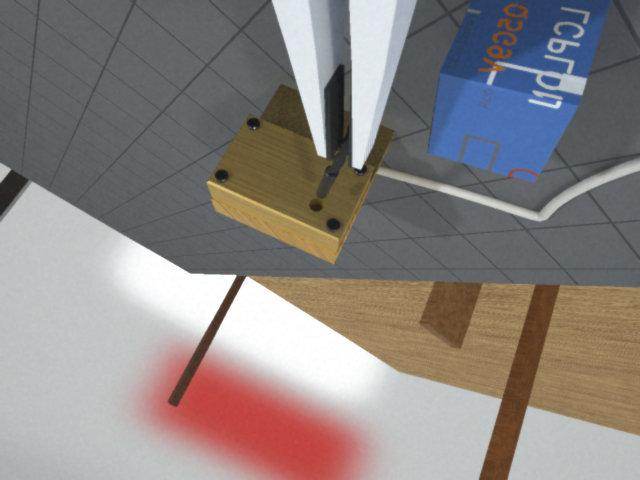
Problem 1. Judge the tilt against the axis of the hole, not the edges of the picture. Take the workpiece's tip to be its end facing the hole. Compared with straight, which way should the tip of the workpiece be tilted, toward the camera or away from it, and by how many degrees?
Toward the camera, 8°
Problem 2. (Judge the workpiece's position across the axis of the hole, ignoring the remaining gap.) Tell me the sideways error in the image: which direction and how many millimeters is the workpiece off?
Right, 1.7 mm
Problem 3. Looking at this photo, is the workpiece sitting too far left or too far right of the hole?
It's sitting too far right.
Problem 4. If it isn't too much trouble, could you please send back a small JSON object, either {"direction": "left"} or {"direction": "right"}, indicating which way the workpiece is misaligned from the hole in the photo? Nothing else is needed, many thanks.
{"direction": "right"}
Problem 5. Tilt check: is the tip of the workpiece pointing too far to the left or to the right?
left
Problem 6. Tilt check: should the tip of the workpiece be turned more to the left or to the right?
right
